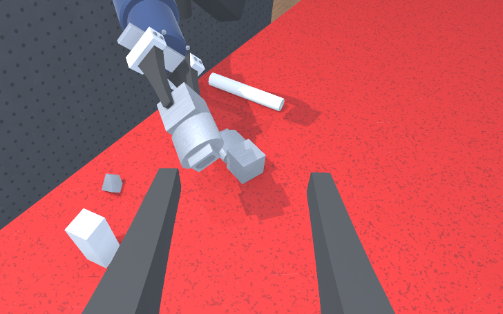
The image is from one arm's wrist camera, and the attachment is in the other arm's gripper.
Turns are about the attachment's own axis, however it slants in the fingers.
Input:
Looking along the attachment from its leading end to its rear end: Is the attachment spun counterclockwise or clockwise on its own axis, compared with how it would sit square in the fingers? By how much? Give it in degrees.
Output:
clockwise, 11 degrees
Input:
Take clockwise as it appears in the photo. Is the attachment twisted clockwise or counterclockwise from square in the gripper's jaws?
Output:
clockwise
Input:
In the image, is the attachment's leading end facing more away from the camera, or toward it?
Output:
toward
